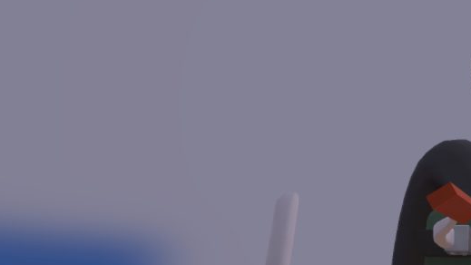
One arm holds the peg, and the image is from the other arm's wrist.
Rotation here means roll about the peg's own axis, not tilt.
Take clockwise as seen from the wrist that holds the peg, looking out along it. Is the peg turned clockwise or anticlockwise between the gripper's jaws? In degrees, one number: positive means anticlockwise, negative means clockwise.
-30
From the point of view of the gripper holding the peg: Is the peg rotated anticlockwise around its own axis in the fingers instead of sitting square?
no
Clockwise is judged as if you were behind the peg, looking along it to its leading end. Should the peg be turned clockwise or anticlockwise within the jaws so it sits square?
anticlockwise
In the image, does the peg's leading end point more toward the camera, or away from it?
toward
